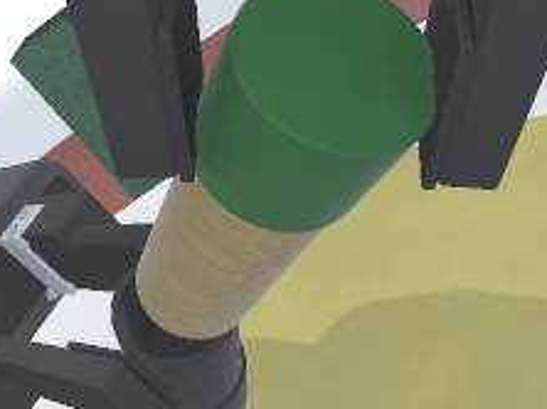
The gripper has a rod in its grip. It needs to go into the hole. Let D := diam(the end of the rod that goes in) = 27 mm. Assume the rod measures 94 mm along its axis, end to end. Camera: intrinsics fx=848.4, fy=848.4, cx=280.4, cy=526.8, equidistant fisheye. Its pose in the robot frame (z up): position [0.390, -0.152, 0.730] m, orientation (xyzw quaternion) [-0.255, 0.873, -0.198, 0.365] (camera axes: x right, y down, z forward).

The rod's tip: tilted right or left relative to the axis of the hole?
Left
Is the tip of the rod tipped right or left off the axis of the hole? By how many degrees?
Left, 14 degrees
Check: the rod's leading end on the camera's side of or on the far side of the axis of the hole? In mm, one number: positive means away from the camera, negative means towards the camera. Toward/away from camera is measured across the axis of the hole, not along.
-2.4
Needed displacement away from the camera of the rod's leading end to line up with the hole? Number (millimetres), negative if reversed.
2.4
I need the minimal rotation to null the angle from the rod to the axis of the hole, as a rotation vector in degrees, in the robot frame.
[-3, 17, -2]
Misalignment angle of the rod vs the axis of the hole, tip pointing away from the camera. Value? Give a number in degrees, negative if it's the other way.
10
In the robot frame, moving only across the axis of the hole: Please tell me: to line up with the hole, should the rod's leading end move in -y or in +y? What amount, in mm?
+y, 2.5 mm
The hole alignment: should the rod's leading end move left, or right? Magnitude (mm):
Left, 5.6 mm
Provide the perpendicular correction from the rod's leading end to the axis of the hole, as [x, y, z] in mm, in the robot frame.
[4.0, 2.5, 3.8]
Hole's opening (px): (173, 307)
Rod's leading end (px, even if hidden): (193, 284)
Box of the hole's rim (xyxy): [118, 258, 229, 358]
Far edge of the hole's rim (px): (165, 259)
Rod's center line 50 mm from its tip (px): (251, 193)
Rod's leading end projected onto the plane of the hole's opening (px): (197, 311)
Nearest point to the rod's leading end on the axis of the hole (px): (167, 280)
